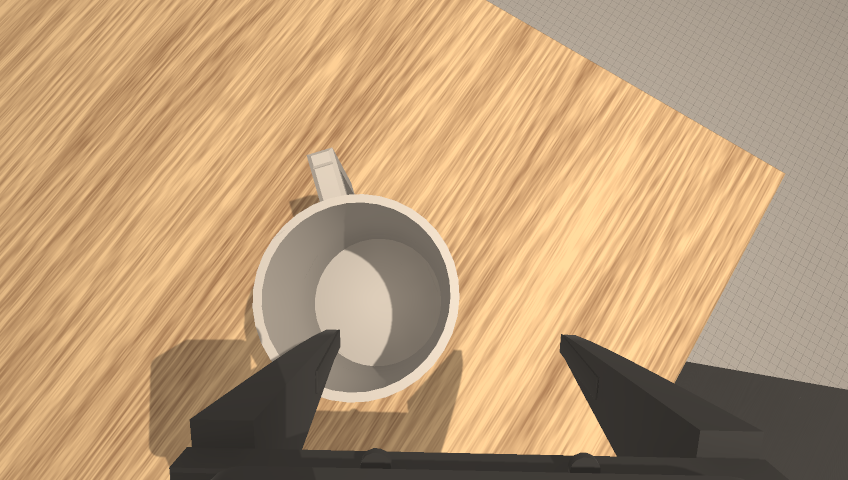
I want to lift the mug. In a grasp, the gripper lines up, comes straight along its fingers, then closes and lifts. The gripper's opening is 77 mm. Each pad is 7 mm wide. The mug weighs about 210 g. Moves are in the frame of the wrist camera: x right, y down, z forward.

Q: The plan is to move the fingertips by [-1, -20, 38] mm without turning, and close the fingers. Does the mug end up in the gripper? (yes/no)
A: yes

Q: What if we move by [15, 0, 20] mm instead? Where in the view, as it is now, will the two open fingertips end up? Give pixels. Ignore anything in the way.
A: [388, 327] and [581, 331]

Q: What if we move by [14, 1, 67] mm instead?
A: [393, 309] and [543, 312]

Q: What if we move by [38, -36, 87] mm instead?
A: [438, 236] and [574, 239]

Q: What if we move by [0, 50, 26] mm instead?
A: [353, 445] and [539, 449]

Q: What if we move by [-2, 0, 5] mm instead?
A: [338, 335] and [551, 339]

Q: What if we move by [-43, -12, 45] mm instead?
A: [268, 288] and [435, 291]

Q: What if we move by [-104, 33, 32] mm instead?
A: [112, 397] and [292, 401]
